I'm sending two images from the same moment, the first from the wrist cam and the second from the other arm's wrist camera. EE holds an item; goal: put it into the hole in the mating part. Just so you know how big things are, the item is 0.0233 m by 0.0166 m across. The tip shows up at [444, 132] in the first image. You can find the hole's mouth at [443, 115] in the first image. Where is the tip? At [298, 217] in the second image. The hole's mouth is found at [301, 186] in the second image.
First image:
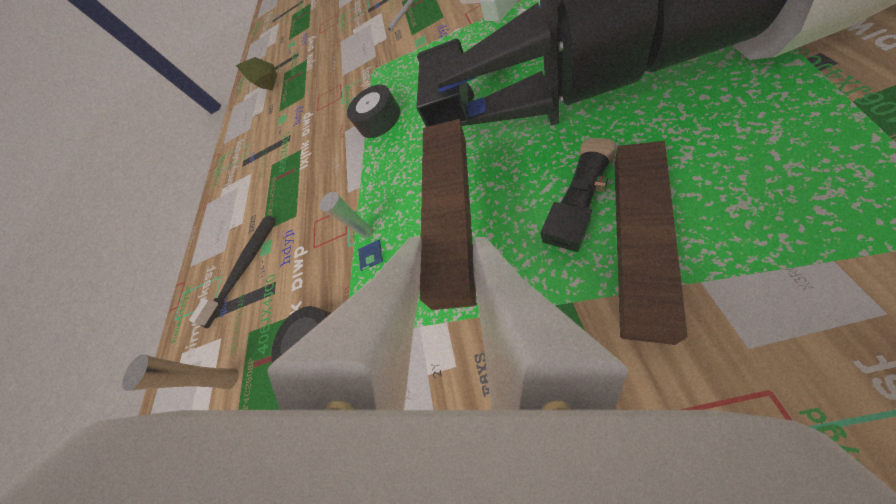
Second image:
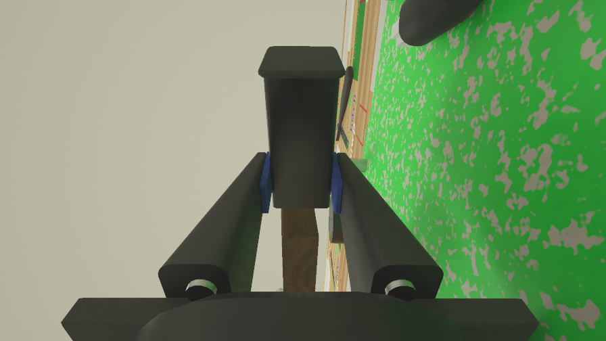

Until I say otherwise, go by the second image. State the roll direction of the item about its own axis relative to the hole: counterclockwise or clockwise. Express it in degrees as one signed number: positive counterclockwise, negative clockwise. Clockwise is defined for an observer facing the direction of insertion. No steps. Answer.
-4.3
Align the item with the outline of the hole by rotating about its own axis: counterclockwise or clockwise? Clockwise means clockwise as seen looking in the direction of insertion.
counterclockwise
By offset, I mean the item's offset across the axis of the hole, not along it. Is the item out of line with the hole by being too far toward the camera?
Yes
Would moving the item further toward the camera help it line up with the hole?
No
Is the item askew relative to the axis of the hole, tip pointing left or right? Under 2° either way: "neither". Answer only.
neither
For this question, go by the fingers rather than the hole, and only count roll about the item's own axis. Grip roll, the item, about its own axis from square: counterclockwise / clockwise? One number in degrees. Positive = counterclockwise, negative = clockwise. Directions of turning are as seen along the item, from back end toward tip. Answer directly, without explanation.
15.2
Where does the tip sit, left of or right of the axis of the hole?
left
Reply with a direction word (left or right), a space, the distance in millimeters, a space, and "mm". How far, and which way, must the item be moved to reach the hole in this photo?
right 1 mm
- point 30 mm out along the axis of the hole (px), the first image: [443, 149]
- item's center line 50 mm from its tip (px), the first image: [446, 197]
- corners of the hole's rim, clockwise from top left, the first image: [419, 108], [457, 96], [466, 120], [430, 131]
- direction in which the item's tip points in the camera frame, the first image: [-0.02, -0.90, 0.44]
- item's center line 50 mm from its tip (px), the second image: [297, 282]
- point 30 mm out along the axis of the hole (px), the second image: [301, 232]
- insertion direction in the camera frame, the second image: [0.01, -0.82, -0.58]
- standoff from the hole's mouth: 18 mm
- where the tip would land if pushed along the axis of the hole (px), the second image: [298, 188]
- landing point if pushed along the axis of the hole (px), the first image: [444, 112]
